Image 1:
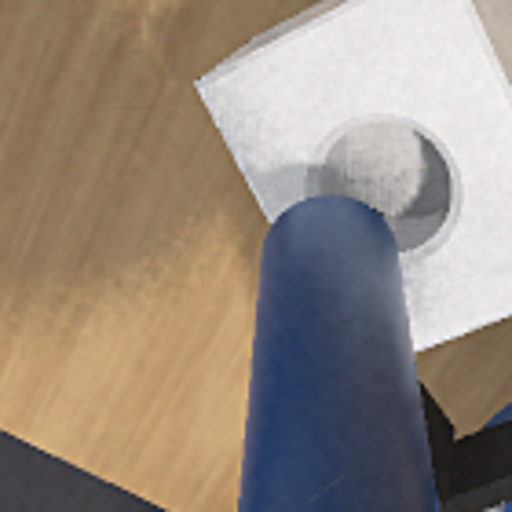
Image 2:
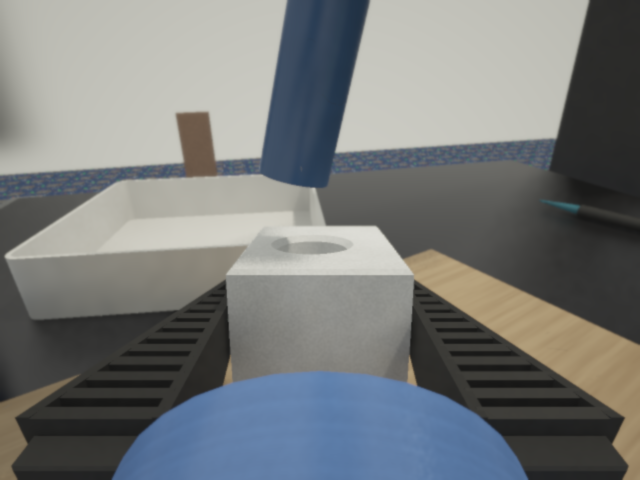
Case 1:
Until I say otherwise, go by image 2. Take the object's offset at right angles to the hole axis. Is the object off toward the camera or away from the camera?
toward the camera
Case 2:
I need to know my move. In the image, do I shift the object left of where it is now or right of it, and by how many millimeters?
Right of it, 5.7 mm
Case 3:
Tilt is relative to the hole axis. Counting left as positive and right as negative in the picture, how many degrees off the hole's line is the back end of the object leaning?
-12°
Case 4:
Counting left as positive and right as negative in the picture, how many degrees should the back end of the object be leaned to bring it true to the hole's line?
12°
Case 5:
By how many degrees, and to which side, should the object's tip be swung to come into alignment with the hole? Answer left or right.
12 degrees, right
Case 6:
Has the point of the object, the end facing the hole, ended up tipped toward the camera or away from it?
Away from it
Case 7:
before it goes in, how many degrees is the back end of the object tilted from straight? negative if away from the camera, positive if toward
+7°
